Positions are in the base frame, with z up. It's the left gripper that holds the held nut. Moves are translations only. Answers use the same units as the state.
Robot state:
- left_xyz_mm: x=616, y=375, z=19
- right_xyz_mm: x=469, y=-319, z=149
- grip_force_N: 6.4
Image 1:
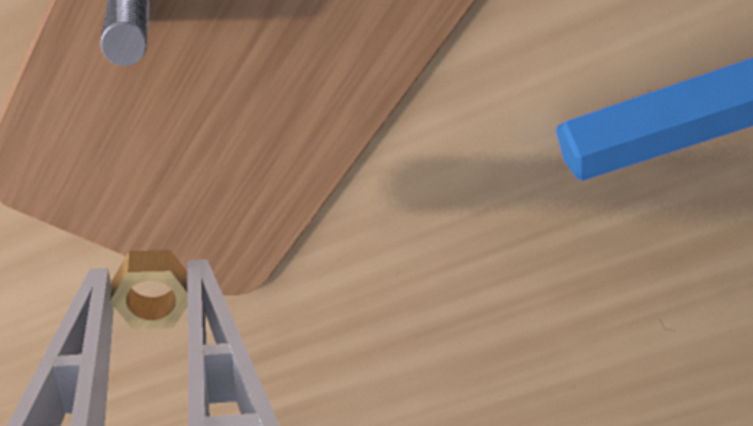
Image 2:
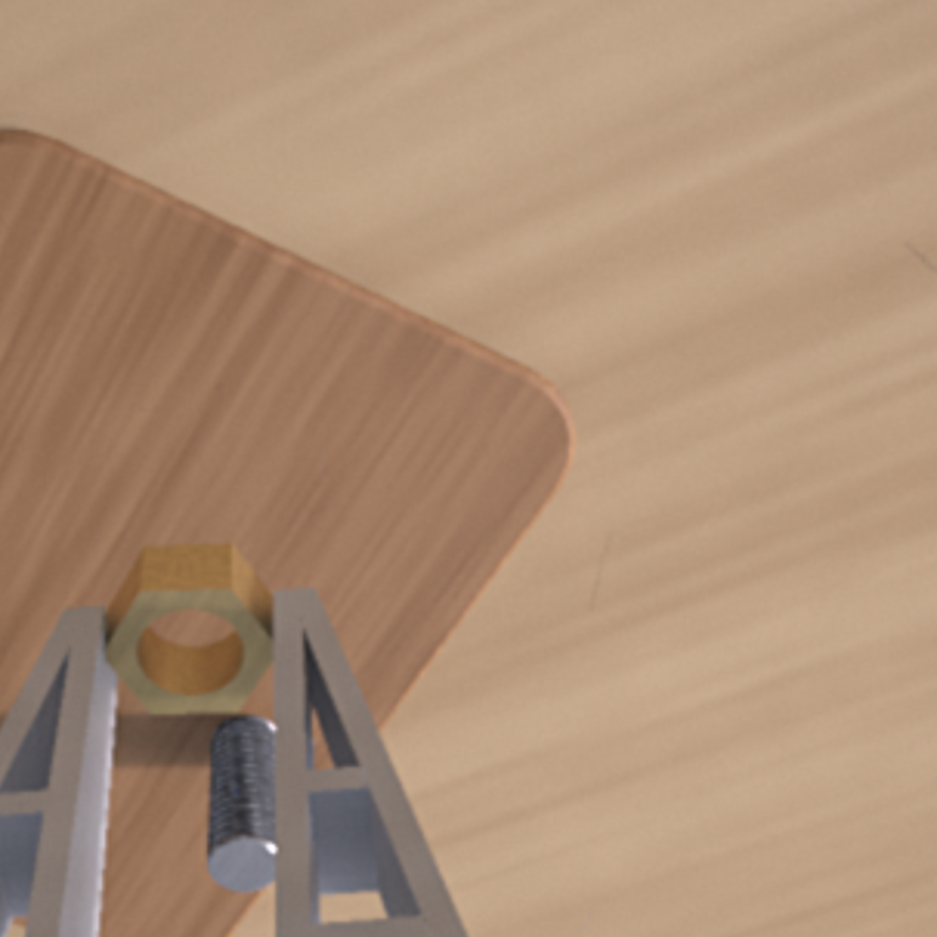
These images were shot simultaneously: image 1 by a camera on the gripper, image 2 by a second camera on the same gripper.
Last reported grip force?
6.4 N
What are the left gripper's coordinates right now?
x=616, y=375, z=19
